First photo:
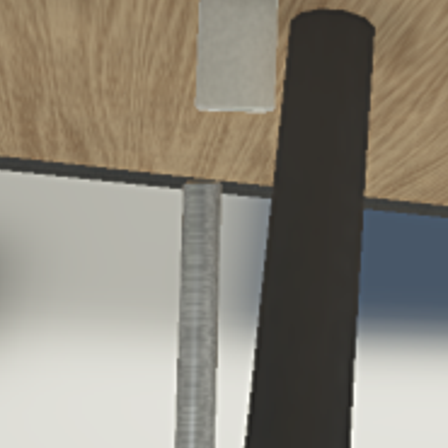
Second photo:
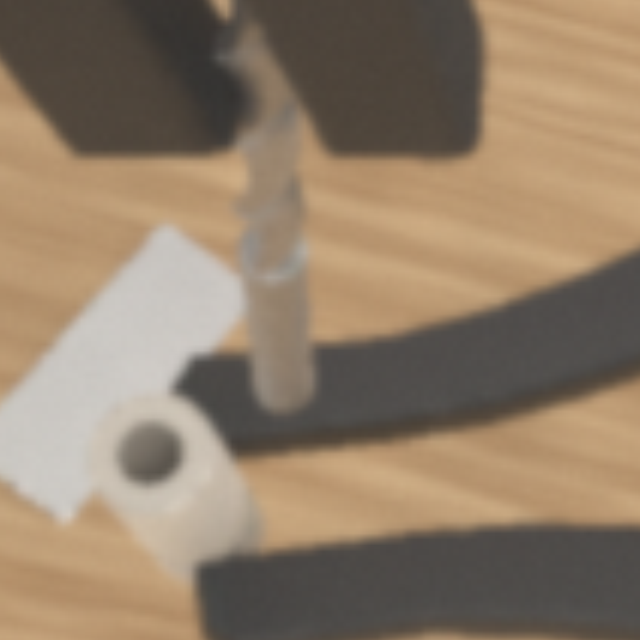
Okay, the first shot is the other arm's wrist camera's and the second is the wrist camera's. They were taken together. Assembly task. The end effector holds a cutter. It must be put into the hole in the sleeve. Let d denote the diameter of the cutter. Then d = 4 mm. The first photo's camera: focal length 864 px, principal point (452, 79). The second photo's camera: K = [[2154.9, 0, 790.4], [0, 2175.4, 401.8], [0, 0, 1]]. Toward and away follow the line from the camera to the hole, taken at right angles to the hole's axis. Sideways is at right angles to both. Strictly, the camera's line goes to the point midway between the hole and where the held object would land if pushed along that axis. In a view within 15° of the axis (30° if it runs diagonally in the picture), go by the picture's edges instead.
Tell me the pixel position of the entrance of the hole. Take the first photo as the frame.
(235, 110)
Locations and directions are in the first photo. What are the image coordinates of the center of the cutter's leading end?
(202, 181)
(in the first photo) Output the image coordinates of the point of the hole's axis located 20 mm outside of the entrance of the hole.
(229, 278)
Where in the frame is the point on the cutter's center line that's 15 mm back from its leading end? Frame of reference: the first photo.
(198, 326)
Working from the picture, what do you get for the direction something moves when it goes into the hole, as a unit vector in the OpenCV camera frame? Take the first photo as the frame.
[0.02, -1.00, 0.07]
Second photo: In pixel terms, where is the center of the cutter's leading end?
(284, 386)
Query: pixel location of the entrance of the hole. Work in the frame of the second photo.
(150, 453)
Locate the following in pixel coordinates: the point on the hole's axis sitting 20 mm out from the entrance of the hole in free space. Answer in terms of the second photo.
(85, 366)
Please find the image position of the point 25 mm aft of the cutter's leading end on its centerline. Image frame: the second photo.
(273, 265)
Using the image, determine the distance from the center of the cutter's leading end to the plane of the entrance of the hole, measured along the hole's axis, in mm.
8.0 mm
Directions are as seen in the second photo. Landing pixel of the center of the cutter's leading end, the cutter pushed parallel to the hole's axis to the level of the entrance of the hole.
(300, 419)
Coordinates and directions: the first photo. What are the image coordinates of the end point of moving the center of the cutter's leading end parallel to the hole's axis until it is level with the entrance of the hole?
(205, 106)
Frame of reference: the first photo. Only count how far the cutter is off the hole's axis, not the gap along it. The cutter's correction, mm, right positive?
3.3 mm
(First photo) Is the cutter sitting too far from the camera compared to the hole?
No
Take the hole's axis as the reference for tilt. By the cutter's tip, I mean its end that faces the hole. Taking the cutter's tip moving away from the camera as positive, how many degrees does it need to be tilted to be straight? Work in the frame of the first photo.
-7.0°
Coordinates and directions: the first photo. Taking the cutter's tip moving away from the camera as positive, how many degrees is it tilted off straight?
7.0°
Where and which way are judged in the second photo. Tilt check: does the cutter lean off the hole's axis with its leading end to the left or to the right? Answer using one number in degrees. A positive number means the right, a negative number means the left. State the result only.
-5.3
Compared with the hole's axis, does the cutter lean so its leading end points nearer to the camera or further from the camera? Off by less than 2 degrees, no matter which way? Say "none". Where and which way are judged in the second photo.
Further
